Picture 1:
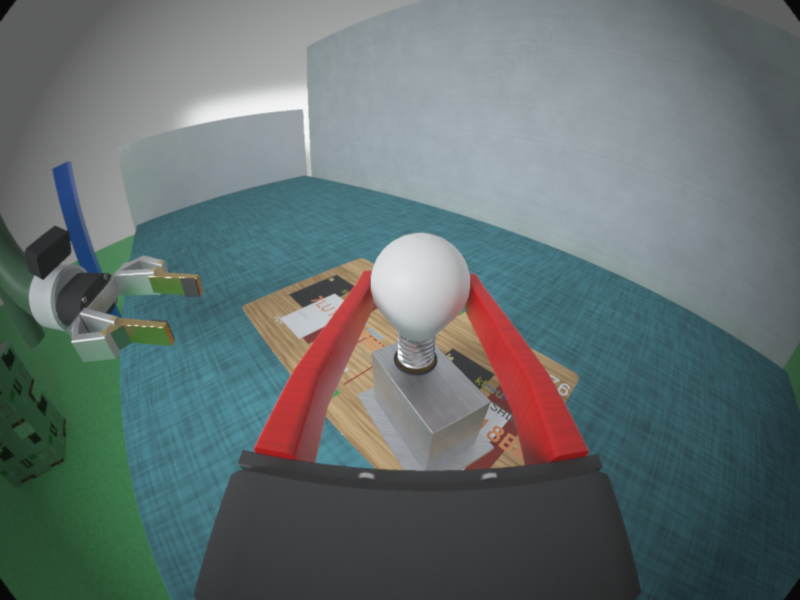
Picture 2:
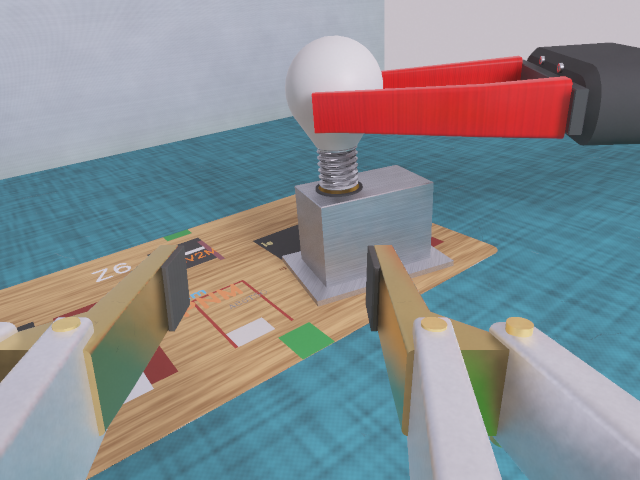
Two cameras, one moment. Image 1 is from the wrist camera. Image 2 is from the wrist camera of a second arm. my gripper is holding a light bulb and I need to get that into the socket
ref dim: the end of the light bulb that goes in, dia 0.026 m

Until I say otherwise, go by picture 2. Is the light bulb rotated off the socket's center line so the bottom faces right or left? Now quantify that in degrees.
0°
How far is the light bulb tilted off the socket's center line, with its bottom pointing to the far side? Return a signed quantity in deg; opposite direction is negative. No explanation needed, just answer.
0
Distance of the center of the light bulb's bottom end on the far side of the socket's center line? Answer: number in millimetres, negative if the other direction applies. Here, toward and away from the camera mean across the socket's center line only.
0.0
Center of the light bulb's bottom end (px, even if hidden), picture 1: (415, 356)
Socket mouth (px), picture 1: (415, 358)
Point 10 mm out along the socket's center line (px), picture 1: (416, 347)
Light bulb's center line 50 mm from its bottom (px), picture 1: (419, 296)
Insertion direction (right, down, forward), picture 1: [-0.01, 0.83, 0.55]
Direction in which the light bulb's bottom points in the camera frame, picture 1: [-0.02, 0.83, 0.55]
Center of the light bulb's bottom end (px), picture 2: (338, 184)
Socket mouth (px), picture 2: (338, 186)
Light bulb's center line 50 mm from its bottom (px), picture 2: (334, 105)
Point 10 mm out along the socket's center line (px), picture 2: (338, 171)
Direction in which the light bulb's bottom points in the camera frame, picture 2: [0.07, 0.89, 0.44]
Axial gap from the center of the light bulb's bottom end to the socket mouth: 1.7 mm
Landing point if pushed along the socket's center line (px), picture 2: (338, 186)
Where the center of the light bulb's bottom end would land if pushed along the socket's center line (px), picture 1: (415, 358)
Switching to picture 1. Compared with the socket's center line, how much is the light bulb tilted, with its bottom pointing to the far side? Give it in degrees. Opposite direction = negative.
0
